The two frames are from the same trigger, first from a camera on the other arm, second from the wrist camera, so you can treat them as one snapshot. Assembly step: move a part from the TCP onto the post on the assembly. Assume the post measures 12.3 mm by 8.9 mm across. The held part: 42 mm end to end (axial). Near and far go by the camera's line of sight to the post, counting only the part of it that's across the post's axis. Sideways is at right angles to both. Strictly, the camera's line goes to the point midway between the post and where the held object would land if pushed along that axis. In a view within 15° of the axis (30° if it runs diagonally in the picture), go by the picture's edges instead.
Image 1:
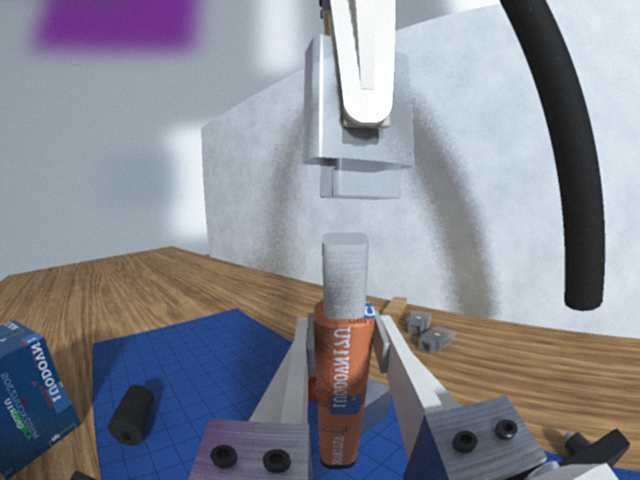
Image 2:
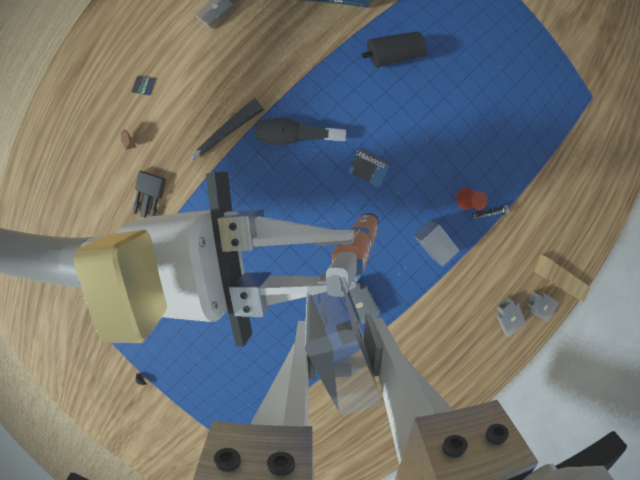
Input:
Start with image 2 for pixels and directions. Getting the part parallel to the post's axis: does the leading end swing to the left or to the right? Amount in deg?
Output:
right, 16°
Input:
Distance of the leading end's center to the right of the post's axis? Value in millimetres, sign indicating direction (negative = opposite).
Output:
2.8
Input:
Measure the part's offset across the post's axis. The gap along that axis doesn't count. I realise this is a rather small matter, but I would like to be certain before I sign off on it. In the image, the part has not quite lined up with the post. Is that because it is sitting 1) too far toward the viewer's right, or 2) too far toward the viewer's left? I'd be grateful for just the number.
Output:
1
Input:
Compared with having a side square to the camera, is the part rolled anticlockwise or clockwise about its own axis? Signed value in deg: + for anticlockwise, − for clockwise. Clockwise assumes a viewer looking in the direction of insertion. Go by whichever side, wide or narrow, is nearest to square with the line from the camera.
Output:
12
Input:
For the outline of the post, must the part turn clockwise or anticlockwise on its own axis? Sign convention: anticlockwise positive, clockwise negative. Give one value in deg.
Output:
-19
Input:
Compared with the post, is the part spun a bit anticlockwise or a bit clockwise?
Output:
anticlockwise
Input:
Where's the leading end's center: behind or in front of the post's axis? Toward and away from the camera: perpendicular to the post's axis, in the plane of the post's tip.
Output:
behind
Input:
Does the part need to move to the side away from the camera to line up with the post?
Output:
No
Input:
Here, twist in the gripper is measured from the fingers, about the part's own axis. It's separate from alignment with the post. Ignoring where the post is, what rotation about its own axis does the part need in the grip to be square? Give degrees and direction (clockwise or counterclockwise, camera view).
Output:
20° clockwise
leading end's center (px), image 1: (359, 198)
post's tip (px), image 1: (345, 238)
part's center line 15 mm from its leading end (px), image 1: (359, 141)
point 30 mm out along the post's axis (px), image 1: (344, 122)
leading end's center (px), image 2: (334, 302)
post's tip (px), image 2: (336, 282)
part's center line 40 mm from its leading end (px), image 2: (345, 372)
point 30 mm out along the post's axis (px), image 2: (316, 317)
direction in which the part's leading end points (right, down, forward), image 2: [-0.02, -0.25, 0.97]
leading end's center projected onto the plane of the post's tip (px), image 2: (340, 291)
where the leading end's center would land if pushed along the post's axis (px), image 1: (358, 236)
